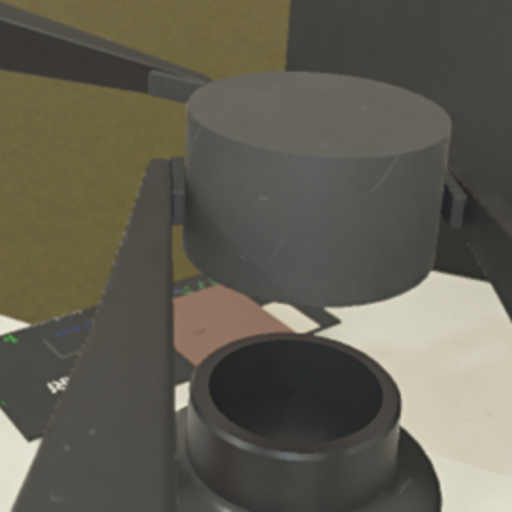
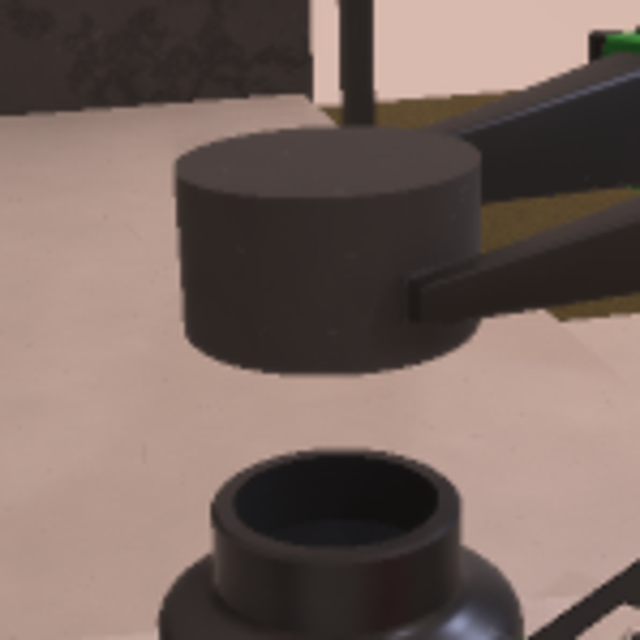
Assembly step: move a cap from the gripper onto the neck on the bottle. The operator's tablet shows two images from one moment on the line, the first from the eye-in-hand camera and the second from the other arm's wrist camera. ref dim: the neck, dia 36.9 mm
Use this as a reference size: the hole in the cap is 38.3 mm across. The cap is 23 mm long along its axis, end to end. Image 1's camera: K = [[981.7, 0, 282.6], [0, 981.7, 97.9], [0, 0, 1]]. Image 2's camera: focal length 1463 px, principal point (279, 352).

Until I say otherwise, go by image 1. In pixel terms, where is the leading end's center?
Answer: (307, 244)
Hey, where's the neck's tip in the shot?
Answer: (295, 387)
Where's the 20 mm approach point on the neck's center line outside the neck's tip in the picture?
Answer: (304, 283)
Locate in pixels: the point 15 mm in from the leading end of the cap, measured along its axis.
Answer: (315, 159)
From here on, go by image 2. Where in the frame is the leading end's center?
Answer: (331, 322)
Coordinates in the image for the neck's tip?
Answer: (335, 498)
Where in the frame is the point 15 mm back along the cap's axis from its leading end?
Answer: (328, 219)
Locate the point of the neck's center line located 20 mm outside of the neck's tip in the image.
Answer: (331, 371)
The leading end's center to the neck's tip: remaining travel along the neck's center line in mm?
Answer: 27.3 mm
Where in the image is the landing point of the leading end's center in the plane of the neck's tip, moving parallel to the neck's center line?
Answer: (336, 498)
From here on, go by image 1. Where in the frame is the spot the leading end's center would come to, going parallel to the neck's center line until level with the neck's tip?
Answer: (296, 387)
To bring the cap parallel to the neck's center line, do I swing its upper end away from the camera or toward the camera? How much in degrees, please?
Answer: 0°
